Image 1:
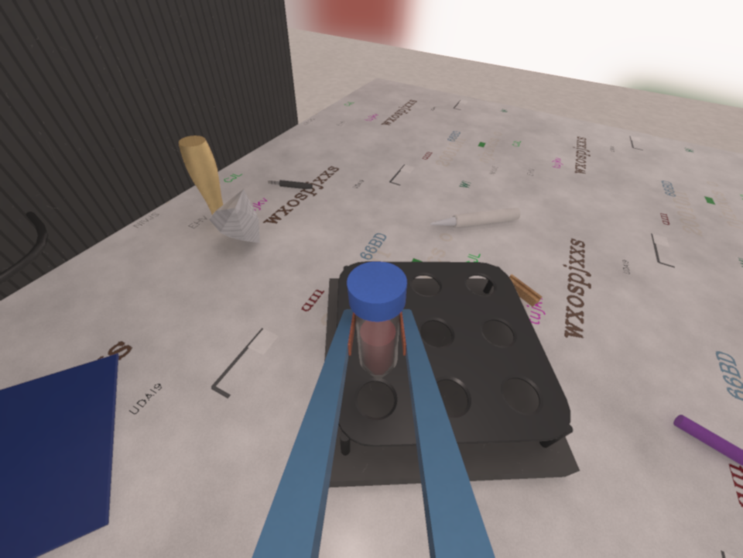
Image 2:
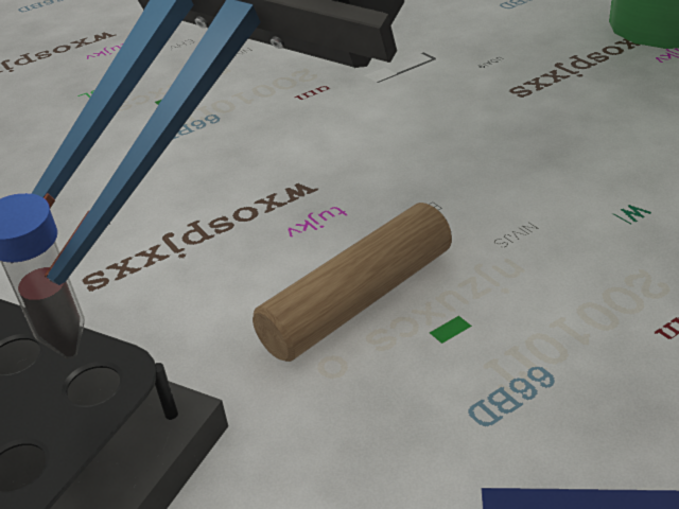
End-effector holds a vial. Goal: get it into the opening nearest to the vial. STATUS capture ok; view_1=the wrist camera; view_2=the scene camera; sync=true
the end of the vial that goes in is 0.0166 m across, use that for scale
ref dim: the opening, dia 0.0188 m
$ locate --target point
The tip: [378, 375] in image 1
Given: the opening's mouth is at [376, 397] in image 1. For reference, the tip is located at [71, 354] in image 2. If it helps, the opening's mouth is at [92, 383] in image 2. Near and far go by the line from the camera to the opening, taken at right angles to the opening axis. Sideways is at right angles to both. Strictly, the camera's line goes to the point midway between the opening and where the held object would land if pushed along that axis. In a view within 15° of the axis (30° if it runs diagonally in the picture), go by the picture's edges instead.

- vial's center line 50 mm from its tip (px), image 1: [377, 304]
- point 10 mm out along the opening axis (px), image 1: [377, 389]
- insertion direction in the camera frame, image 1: [-0.05, 0.67, 0.74]
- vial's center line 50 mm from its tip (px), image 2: [26, 245]
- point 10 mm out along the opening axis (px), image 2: [85, 363]
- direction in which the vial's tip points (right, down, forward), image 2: [0.04, 0.72, 0.69]
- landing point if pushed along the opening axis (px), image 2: [85, 390]
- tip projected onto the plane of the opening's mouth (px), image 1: [376, 390]
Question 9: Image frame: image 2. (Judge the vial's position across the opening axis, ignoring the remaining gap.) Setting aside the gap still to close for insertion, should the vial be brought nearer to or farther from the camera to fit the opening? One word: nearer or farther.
farther
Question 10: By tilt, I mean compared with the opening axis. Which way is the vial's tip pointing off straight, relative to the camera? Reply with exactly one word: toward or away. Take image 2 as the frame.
away
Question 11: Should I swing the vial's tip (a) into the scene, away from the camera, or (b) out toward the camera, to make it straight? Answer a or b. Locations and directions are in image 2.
b
